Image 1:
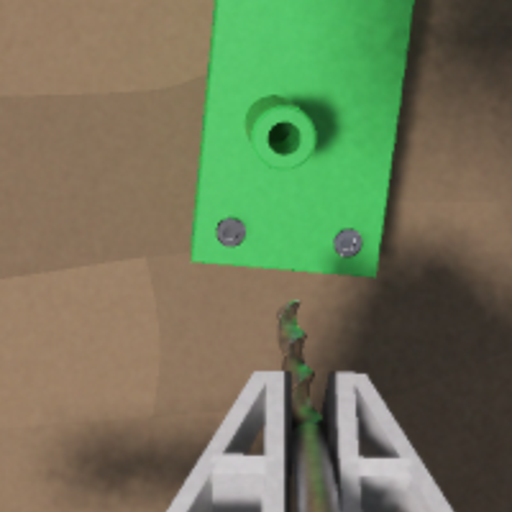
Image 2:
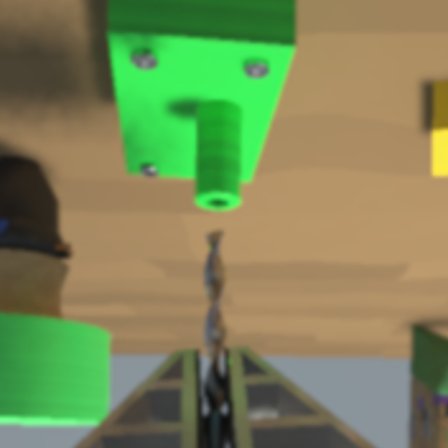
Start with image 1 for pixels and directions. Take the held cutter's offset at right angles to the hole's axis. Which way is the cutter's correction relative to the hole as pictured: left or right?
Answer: Right
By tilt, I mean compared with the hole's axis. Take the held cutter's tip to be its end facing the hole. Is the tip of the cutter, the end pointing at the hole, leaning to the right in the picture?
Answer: Yes
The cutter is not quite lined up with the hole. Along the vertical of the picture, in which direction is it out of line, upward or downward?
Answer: Downward
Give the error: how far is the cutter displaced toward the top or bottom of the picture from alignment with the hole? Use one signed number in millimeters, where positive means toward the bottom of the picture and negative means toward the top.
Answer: +20 mm
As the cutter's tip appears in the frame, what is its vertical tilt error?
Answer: Tip tilted up
